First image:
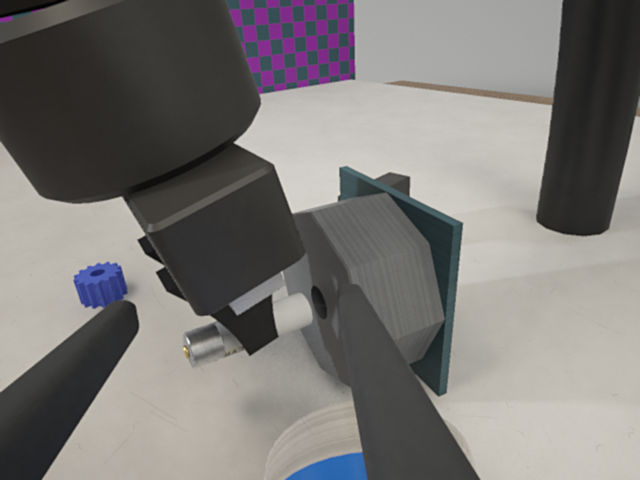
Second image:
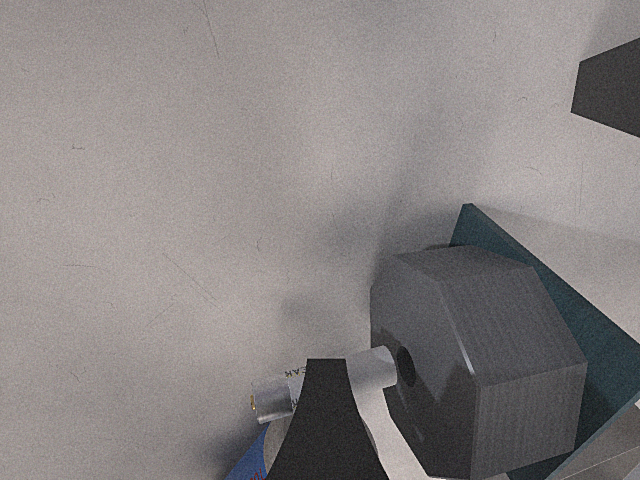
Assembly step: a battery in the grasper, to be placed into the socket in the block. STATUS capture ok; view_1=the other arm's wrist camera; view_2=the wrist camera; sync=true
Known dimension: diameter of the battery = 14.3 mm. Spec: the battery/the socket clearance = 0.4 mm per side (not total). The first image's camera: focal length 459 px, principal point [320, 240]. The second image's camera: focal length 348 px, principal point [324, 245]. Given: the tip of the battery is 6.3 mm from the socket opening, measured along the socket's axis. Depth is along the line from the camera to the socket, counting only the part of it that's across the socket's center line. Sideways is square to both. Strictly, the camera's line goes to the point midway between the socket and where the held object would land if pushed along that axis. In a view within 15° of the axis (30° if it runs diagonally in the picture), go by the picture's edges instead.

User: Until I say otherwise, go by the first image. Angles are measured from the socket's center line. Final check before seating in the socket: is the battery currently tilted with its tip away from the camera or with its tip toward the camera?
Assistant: It is tilted with its tip 4° away from the camera.
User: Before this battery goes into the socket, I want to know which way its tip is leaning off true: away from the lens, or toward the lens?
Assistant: Away from the lens
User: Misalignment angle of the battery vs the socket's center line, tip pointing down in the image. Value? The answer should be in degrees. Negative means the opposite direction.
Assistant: -1
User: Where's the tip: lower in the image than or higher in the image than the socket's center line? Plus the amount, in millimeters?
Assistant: 0.5 mm lower
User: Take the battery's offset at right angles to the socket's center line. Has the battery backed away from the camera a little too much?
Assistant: Yes
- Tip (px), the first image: [304, 308]
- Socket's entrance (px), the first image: [318, 302]
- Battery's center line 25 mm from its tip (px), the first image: [249, 328]
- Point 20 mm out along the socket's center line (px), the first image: [275, 317]
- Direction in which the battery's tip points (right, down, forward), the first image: [0.86, -0.25, 0.45]
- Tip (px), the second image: [389, 364]
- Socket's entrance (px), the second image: [405, 366]
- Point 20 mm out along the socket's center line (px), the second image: [355, 376]
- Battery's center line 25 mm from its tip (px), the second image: [325, 382]
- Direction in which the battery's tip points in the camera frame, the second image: [0.96, -0.18, 0.22]
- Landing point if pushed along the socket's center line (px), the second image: [404, 361]
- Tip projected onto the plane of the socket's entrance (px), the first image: [317, 304]
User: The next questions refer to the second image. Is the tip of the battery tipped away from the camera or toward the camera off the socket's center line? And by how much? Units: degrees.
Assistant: 2° toward
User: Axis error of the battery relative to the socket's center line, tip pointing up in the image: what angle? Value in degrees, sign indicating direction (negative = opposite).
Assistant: +3
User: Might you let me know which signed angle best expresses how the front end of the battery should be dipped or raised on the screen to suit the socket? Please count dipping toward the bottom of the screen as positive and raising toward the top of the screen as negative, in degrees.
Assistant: +3°
